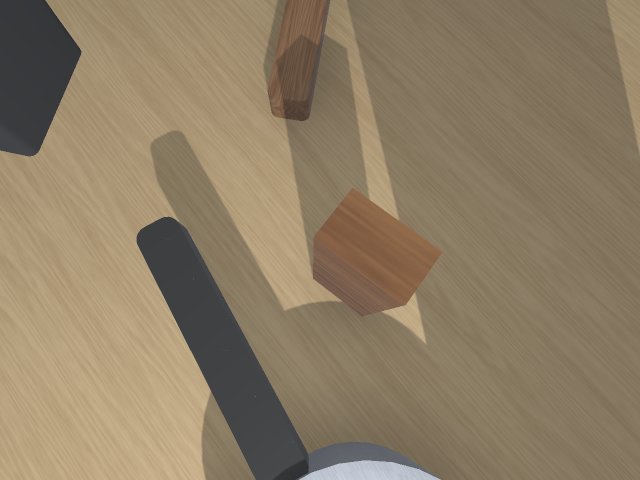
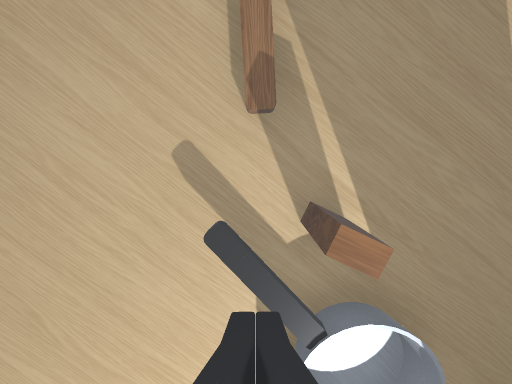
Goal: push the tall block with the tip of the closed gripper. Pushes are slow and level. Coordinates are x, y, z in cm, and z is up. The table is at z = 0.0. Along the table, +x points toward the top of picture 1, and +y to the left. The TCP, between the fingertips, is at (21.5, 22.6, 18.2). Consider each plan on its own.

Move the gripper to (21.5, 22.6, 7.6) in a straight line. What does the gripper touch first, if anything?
Nothing

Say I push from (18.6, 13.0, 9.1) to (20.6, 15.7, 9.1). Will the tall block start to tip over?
Yes

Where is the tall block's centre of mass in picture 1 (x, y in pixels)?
(358, 269)
